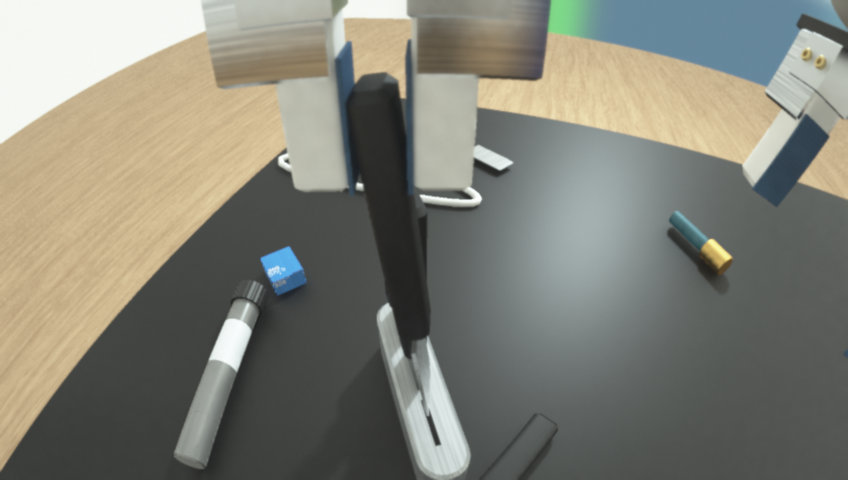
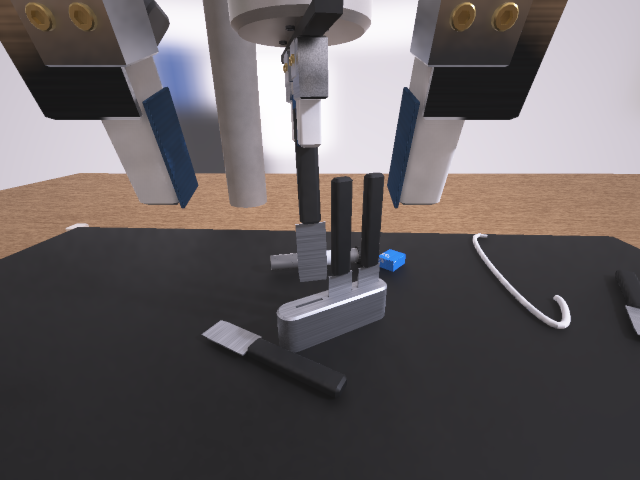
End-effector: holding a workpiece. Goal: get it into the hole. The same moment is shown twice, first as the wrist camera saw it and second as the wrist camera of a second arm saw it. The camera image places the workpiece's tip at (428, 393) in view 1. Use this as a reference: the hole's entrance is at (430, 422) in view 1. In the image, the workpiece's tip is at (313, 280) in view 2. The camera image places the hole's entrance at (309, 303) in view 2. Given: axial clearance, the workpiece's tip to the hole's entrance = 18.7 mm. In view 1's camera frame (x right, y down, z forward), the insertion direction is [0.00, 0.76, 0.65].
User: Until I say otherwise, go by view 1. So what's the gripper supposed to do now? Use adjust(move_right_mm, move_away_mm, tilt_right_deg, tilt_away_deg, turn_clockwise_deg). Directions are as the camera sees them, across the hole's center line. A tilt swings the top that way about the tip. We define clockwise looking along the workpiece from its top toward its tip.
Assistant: adjust(1.0, -3.8, 6, 0, -18)
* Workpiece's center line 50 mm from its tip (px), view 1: (412, 312)
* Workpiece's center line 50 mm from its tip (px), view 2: (309, 214)
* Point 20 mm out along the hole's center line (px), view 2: (308, 280)
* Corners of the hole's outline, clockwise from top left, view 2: (295, 306), (321, 298), (323, 299), (296, 308)
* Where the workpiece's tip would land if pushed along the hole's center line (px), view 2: (314, 301)
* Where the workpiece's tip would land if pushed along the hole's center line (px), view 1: (428, 414)

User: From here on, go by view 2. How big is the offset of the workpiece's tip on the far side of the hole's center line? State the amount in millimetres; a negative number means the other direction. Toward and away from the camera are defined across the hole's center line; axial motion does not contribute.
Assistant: 2

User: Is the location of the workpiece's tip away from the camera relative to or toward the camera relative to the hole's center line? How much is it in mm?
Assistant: Away, 2 mm
